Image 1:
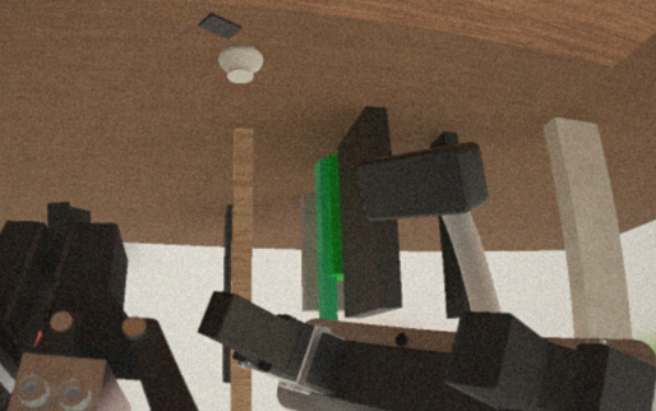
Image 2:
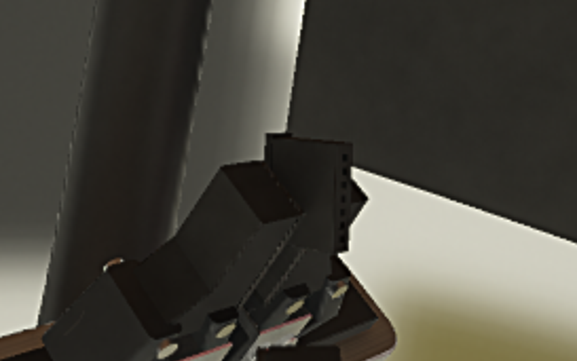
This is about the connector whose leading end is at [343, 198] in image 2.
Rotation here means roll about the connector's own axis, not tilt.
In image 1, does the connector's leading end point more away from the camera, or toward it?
Away

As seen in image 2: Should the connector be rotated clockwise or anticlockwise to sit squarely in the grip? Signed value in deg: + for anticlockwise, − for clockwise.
4

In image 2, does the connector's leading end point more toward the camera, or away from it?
Toward
